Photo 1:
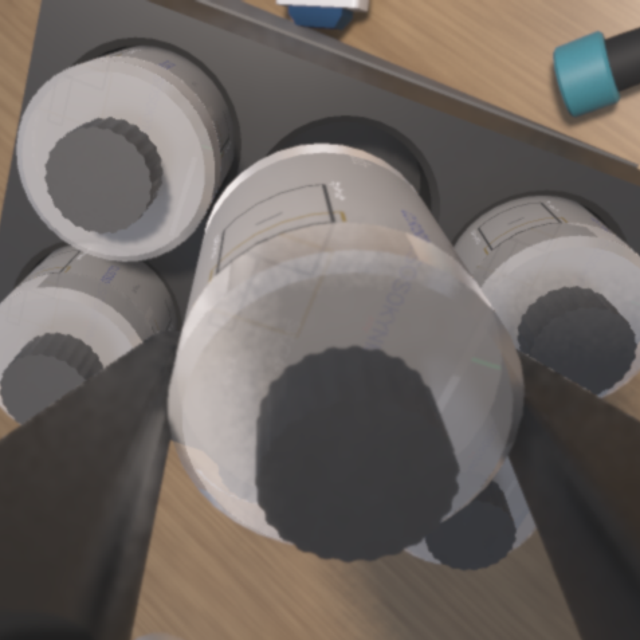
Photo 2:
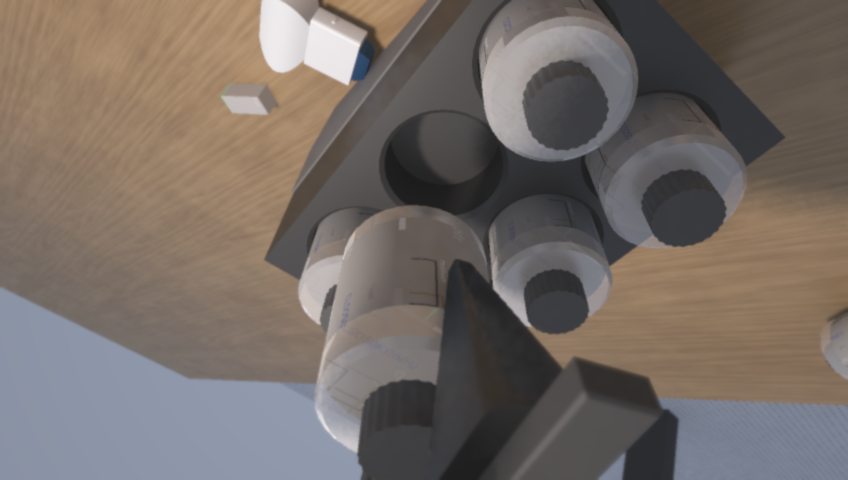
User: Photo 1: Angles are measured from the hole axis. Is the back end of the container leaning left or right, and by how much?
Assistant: Right, 4°
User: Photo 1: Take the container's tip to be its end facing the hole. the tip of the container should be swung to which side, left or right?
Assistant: right
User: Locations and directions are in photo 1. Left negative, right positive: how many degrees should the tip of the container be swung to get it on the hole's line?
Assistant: 4°
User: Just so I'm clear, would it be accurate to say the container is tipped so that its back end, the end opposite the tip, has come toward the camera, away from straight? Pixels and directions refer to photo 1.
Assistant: No
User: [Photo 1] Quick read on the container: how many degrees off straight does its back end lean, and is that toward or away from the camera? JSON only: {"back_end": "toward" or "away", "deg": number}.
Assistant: {"back_end": "away", "deg": 2}
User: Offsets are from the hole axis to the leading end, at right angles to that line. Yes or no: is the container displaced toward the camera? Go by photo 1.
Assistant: Yes
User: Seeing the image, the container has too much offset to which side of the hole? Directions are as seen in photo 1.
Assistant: The left
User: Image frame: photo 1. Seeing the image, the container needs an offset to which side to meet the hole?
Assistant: The right
